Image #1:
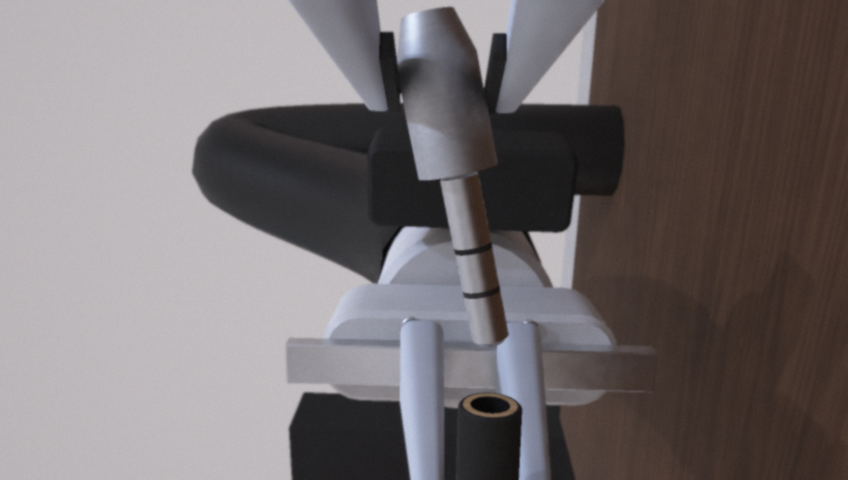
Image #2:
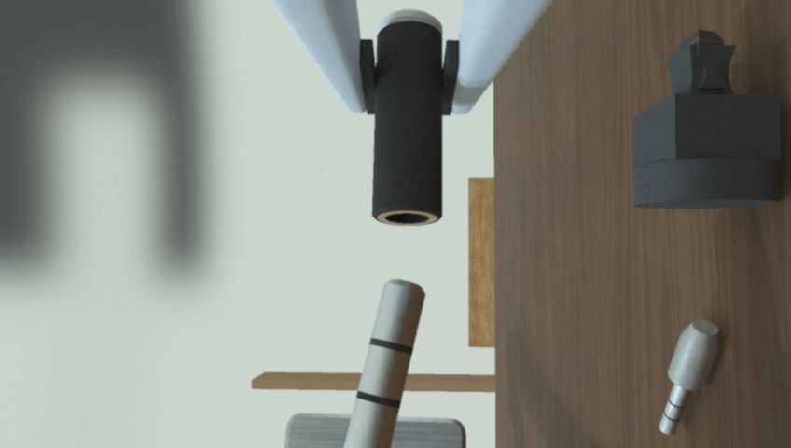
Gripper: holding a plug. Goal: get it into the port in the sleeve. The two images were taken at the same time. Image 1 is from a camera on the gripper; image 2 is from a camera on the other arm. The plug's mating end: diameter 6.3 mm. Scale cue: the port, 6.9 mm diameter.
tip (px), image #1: [491, 342]
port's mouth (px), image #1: [490, 404]
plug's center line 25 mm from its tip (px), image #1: [463, 200]
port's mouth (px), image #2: [407, 218]
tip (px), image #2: [406, 282]
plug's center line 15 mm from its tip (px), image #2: [382, 384]
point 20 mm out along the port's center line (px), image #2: [405, 349]
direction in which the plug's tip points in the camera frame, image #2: [0.23, -0.95, 0.23]
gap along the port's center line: 10.5 mm
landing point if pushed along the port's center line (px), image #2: [407, 214]
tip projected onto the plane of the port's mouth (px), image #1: [489, 398]

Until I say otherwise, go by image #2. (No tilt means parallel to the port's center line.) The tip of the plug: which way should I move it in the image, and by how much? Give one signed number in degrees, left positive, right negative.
12.5°

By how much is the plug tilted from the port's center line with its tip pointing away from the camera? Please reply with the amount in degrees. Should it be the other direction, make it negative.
-0.2

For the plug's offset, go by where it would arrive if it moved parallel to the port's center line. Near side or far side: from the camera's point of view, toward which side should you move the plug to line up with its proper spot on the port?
Far side

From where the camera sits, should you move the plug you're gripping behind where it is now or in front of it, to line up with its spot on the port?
Behind

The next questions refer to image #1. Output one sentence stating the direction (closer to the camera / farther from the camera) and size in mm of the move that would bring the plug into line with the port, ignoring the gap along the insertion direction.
Move it 2.4 mm closer to the camera.

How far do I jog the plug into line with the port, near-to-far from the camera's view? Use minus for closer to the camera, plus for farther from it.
-2.4 mm
